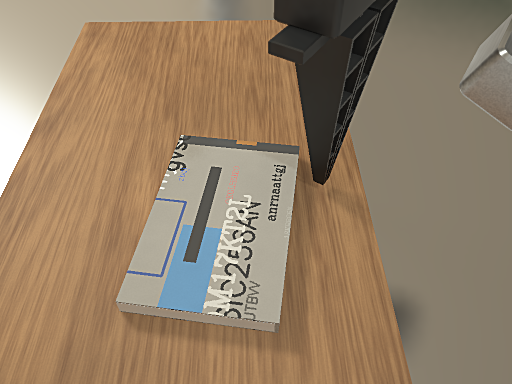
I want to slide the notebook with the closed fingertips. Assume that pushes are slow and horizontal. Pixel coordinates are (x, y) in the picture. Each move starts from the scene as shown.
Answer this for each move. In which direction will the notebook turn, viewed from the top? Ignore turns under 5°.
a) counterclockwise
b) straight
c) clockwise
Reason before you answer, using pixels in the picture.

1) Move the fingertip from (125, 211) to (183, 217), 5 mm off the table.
Center of mass: (221, 218)
Looking along the push, its line passes 3 mm right of the center of mass.
That leaves almost no lever to turn it.
Answer: b

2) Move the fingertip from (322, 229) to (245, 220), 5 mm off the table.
Center of mass: (221, 218)
The line of the push goes through the center of mass.
That leaves almost no lever to turn it.
Answer: b

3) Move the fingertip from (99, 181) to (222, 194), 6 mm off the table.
Center of mass: (221, 218)
Looking along the push, its line passes 18 mm left of the center of mass.
Pushing on the left turns it clockwise.
Answer: c

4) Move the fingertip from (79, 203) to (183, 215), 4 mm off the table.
Center of mass: (221, 218)
The line of the push goes through the center of mass.
That leaves almost no lever to turn it.
Answer: b

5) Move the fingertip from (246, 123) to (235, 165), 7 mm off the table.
Center of mass: (221, 218)
Looking along the push, its line passes 1 mm left of the center of mass.
That leaves almost no lever to turn it.
Answer: b

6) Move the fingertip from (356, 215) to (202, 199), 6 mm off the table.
Center of mass: (221, 218)
Looking along the push, its line passes 13 mm right of the center of mass.
Pushing on the right turns it counterclockwise.
Answer: a

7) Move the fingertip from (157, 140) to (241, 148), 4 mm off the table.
Center of mass: (221, 218)
Looking along the push, its line passes 63 mm left of the center of mass.
Pushing on the left turns it clockwise.
Answer: c

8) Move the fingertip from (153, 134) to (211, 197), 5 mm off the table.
Center of mass: (221, 218)
Looking along the push, its line passes 4 mm left of the center of mass.
The fingertip meets that side 45° from head-on, so it slides along it, and the force ends up left of the center of mass.
That turns it clockwise.
Answer: c
